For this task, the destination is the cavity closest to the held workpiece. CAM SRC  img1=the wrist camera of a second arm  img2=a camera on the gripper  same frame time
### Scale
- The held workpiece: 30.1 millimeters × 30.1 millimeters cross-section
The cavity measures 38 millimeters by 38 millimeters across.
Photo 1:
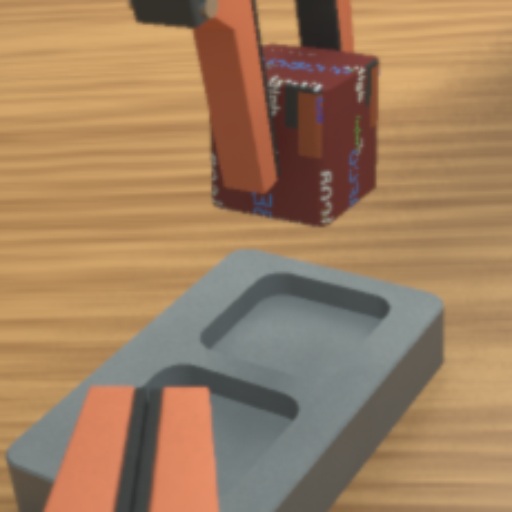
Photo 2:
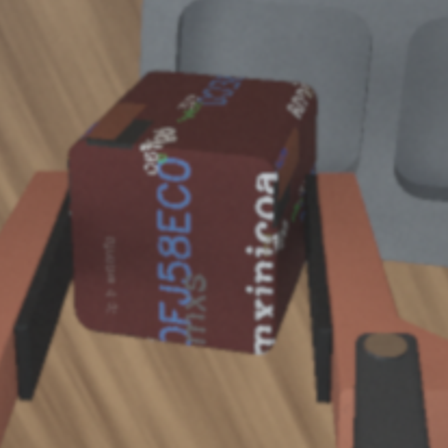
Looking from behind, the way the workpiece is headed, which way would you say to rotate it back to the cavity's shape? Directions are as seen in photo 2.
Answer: Clockwise.
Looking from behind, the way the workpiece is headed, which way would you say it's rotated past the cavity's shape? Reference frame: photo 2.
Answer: Counterclockwise.
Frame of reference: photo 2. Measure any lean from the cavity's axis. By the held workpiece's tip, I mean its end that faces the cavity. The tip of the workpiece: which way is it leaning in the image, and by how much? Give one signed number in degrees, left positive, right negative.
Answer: -7.9°
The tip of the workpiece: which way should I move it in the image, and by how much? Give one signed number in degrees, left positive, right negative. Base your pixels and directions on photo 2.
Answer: 7.9°
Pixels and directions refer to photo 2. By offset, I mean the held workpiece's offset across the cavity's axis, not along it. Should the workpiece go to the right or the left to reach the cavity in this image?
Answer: The right
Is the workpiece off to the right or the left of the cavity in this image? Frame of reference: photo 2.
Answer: The left
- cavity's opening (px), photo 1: (295, 321)
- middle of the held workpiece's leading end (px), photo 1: (295, 196)
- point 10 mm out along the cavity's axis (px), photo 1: (292, 287)
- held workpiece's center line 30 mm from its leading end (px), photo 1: (294, 72)
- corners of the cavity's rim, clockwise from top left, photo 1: (188, 343), (269, 267), (400, 300), (325, 385)
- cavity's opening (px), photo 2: (269, 94)
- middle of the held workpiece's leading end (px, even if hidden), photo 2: (228, 160)
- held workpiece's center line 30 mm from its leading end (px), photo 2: (174, 243)
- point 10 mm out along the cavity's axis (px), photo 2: (265, 113)
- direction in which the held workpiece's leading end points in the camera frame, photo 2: [0.23, -0.27, 0.93]
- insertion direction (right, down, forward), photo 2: [0.09, -0.29, 0.95]
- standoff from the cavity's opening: 32.8 mm
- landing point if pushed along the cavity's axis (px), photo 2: (247, 92)
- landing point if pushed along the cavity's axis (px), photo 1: (304, 313)
